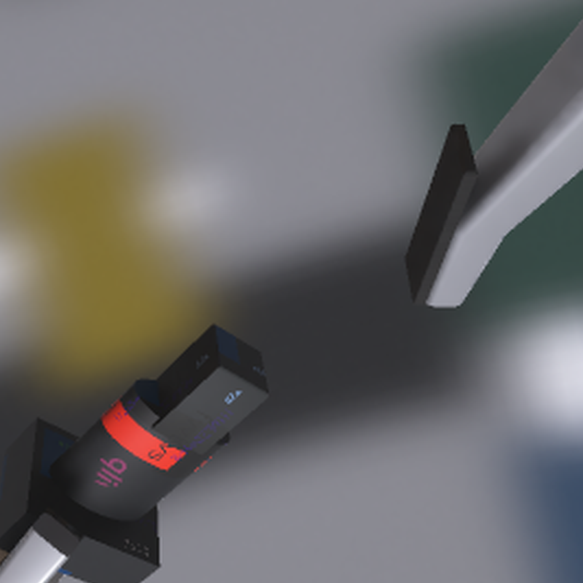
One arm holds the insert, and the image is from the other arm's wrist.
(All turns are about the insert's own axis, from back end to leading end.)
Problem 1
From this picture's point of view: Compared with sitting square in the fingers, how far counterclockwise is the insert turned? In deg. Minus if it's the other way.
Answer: +28
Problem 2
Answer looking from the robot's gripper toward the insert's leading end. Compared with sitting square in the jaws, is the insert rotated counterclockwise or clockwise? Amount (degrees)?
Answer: 28° clockwise
